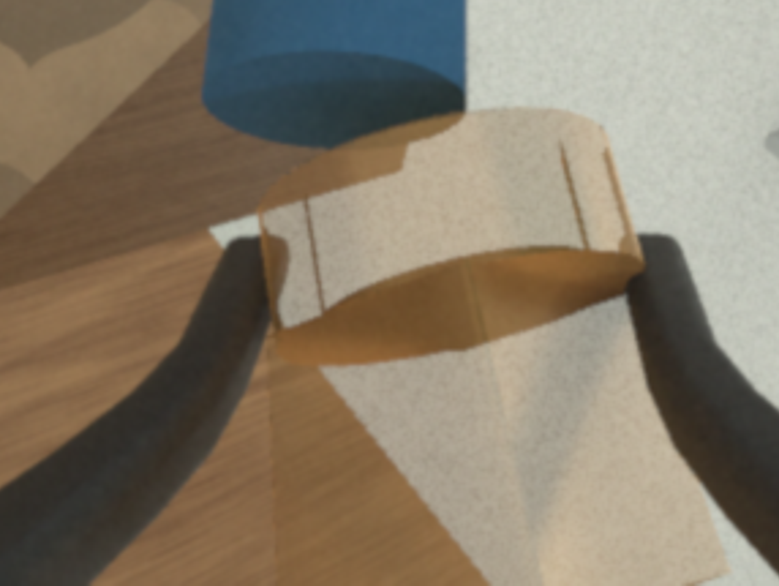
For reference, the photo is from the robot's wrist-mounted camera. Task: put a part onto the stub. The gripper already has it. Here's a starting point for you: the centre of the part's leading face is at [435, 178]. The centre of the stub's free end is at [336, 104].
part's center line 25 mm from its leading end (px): [507, 518]
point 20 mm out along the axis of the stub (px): [320, 372]
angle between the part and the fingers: 52.1 degrees
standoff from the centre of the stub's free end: 4.6 mm
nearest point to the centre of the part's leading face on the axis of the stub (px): [332, 161]
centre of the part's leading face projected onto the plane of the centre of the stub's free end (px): [436, 123]
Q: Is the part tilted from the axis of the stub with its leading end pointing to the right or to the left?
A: left
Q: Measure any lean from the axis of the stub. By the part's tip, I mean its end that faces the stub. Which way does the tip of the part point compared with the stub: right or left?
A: Left
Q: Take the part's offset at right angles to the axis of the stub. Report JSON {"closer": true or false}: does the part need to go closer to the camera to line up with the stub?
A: {"closer": true}
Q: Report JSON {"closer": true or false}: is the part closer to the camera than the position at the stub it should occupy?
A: {"closer": false}
